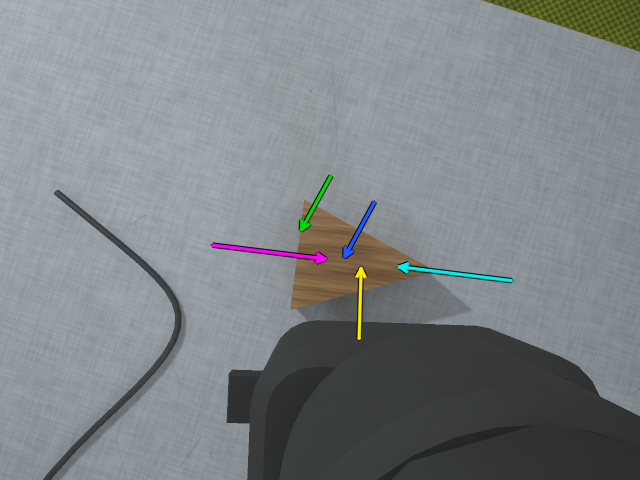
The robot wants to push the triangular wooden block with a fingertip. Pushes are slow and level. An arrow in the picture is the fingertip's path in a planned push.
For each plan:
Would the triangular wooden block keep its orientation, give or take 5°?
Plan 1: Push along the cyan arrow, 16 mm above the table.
Yes.
